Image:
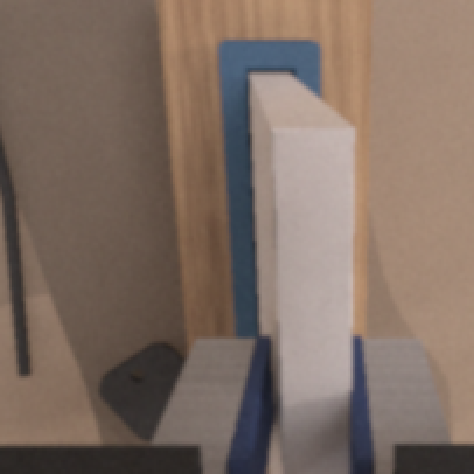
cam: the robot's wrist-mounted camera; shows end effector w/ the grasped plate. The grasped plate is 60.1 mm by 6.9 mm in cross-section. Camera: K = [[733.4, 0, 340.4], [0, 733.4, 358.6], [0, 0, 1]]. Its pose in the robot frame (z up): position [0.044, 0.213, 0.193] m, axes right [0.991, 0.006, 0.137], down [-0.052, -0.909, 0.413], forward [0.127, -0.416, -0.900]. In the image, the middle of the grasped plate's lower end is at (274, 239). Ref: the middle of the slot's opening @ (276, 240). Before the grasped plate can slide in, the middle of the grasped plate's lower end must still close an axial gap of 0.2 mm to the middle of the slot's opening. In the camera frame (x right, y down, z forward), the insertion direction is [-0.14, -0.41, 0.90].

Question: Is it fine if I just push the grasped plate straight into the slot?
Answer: Yes. It's lined up and straight, so push it straight in.
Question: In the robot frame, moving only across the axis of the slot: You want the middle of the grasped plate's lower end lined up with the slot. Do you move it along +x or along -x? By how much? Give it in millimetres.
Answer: +x, 0.4 mm
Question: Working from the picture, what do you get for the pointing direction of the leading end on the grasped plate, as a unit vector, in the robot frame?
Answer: [0.00, 0.00, -1.00]
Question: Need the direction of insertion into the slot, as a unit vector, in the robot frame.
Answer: [0.00, 0.00, -1.00]
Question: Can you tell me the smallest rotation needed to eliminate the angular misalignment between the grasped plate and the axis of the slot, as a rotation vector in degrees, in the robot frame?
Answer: [0, 0, 0]
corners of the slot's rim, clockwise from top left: (248, 71), (293, 71), (299, 381), (261, 383)
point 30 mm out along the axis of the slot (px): (287, 292)
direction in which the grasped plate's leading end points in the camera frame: [-0.14, -0.41, 0.90]
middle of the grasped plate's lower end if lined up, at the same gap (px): (276, 241)
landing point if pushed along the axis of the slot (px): (274, 239)
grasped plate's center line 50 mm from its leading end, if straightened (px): (295, 340)
